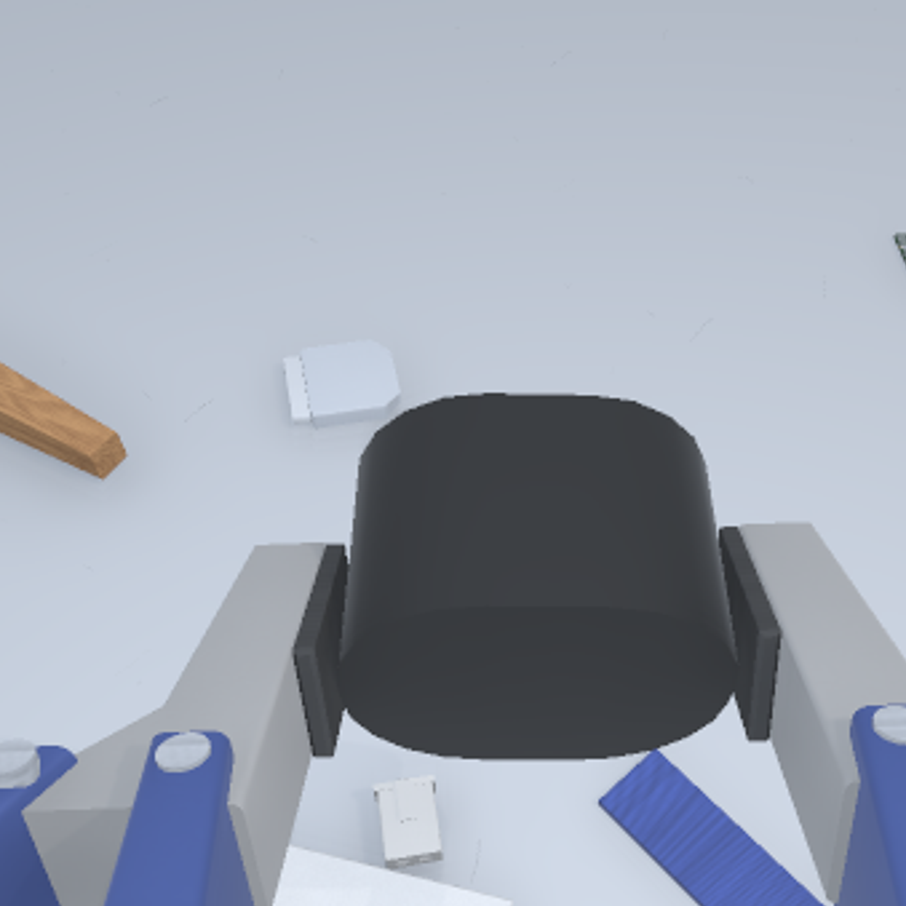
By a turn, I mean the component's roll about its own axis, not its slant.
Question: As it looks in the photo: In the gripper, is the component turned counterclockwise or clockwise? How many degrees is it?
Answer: 4 deg clockwise
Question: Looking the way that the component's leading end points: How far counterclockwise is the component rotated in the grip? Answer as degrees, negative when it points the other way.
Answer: -4
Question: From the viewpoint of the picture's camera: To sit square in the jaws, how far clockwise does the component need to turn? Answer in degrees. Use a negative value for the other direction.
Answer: -4
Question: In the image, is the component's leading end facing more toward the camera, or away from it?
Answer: away
